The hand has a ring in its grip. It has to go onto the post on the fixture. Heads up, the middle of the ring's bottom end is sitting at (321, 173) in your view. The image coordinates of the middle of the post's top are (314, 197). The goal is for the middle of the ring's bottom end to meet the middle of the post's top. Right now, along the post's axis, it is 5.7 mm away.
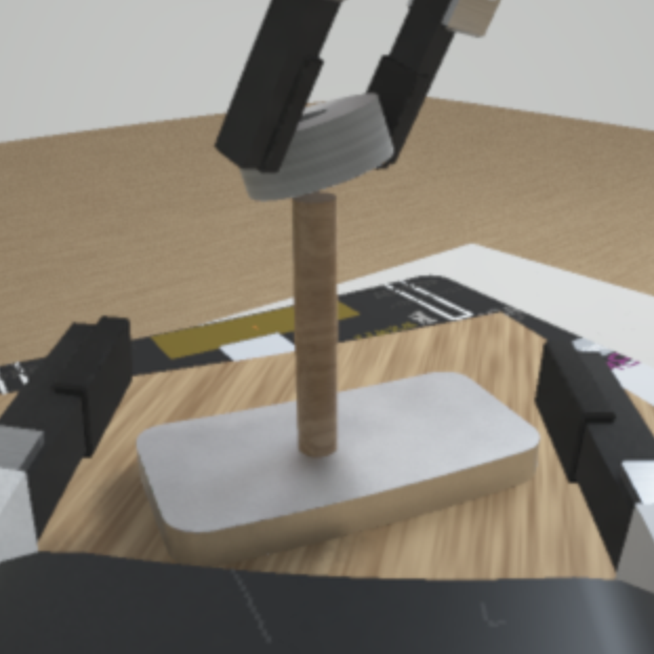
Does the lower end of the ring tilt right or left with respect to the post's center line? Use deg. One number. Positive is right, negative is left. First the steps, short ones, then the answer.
Lower end at (321, 173)
10 mm back along its center line: (307, 131)
If it were straight, that would be at (320, 129)
The difference has a component of 13.2 px left
At about 4.51 px/mm, that's 13.2 / 4.51 = 2.9 mm
Its top leans asin(2.9 / 10) = 17° that way, so its lower end points right
Final answer: 17
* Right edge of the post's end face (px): (336, 197)
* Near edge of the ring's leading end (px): (321, 190)
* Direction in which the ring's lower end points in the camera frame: [0.29, 0.93, 0.23]
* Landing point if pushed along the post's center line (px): (321, 197)
